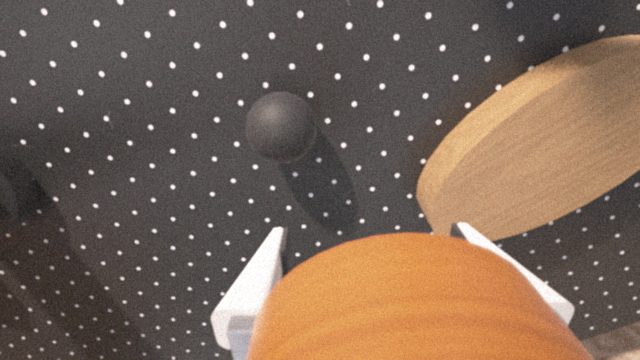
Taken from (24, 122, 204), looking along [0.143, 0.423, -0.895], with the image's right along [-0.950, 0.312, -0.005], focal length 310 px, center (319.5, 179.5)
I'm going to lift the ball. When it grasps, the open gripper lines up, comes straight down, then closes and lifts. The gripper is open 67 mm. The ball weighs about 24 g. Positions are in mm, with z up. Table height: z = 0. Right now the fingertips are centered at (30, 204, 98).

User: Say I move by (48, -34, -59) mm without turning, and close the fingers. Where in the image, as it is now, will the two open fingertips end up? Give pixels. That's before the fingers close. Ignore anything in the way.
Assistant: (199, 149) and (316, 146)

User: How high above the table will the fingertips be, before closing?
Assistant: 39 mm

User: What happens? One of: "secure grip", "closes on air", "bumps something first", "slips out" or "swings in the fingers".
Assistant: slips out

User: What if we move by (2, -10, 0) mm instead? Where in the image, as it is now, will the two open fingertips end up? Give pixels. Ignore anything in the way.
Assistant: (277, 221) and (442, 216)

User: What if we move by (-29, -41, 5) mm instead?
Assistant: (324, 134) and (524, 127)

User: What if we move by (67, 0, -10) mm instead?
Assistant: (162, 260) and (300, 256)

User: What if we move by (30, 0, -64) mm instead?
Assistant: (254, 187) and (362, 184)
